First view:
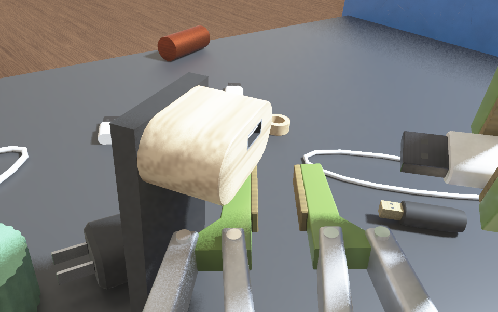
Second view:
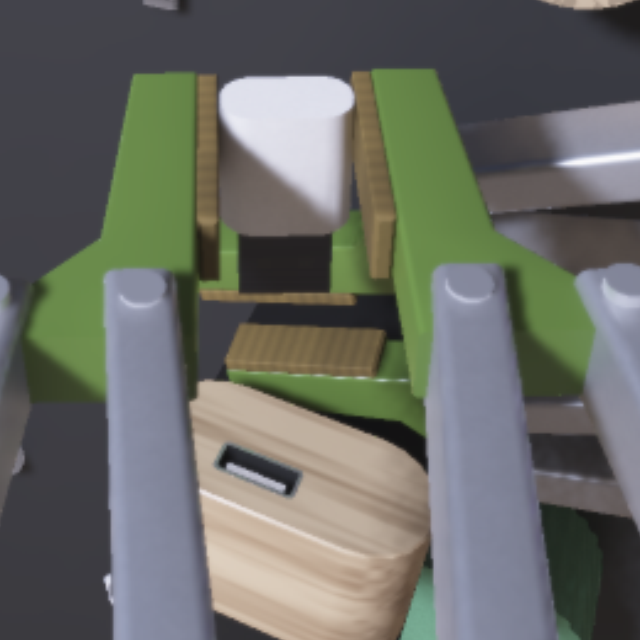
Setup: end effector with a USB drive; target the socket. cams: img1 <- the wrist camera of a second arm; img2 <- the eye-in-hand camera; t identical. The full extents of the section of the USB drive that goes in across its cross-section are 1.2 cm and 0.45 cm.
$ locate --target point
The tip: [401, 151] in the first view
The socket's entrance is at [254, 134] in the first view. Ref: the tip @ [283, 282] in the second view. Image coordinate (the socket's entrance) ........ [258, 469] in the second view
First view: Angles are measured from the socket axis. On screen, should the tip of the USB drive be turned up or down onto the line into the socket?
up
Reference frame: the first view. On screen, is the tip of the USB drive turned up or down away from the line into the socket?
down
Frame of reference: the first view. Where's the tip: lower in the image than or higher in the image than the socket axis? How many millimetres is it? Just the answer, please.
Higher, 5.8 mm
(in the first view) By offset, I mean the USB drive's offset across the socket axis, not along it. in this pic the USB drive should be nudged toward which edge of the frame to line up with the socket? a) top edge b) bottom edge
b
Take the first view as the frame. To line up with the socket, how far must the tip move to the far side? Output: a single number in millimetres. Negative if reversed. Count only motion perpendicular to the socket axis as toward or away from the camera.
3.1
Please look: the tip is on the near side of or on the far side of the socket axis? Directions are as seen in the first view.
Near side
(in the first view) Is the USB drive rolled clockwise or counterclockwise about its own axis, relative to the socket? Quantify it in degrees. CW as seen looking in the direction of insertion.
Counterclockwise, 22 deg
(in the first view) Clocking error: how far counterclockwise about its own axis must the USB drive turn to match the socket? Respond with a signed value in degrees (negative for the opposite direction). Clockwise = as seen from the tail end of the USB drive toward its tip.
-22
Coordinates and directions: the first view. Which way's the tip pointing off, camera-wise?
Toward the camera.
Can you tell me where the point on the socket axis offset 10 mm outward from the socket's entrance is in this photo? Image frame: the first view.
[283, 141]
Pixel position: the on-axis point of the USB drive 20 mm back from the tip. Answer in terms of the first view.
[477, 160]
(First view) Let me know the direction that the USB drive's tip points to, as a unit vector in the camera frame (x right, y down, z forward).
[-0.97, -0.13, 0.22]
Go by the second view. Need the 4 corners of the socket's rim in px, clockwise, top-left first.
[227, 444], [300, 473], [290, 496], [216, 465]
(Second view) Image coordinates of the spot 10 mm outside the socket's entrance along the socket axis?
[266, 426]
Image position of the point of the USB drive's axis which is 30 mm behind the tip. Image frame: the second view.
[286, 100]
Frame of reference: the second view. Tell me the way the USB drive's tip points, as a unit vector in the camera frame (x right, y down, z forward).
[0.02, 0.83, 0.56]
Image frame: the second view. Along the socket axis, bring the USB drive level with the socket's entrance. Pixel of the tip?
[242, 501]
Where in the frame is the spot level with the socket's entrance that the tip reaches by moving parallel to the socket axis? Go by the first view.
[256, 116]
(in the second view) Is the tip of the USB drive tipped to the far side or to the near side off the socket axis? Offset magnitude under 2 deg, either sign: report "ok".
Far side
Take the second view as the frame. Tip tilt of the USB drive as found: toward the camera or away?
As found, the tip is tilted 3° away from the camera.
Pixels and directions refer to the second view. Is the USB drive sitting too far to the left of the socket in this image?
Yes
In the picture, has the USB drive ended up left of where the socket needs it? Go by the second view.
Yes
